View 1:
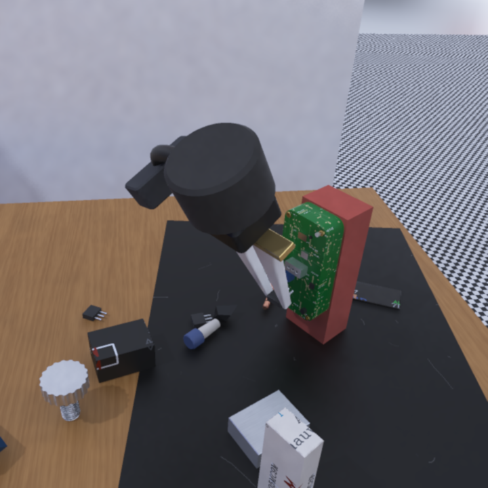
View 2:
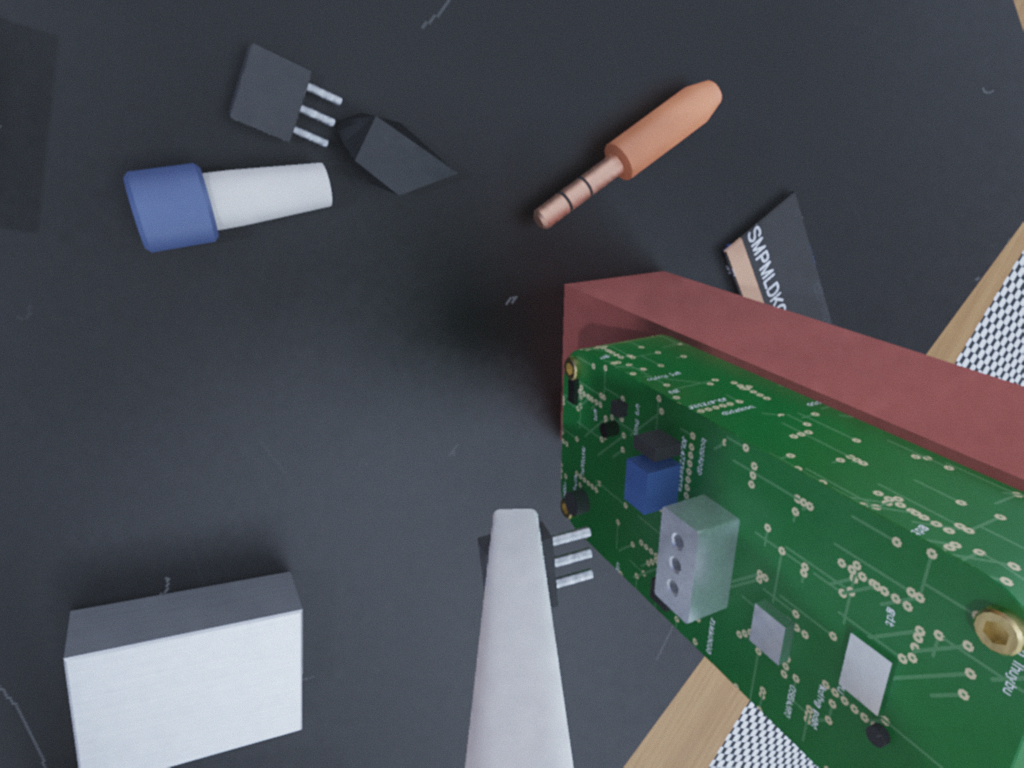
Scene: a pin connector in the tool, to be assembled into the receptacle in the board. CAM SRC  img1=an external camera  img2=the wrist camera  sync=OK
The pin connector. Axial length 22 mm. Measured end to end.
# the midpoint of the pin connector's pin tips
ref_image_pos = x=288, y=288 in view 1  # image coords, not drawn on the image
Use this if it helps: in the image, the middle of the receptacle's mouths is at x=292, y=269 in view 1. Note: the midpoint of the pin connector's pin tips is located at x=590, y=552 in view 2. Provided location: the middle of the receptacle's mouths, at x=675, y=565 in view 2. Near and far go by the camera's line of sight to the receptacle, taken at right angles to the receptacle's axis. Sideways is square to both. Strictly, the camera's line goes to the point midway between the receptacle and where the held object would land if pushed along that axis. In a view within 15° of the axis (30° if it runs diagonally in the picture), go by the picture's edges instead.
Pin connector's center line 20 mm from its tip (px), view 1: x=274, y=300
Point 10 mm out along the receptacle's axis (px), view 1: x=285, y=273
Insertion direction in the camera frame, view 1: [0.74, -0.35, 0.58]
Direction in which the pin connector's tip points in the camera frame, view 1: [0.68, -0.51, 0.53]
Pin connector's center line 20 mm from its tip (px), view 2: x=494, y=579
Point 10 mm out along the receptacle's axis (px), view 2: x=630, y=581
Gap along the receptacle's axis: 8.2 mm
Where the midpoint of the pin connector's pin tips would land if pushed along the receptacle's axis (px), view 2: x=623, y=541
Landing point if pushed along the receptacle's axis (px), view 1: x=294, y=285
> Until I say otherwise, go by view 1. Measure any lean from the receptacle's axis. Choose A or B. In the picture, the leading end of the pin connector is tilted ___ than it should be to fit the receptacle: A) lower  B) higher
B
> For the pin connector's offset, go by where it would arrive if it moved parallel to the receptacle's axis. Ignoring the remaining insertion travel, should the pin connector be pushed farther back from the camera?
No.
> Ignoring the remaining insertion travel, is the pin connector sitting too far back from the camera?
Yes.
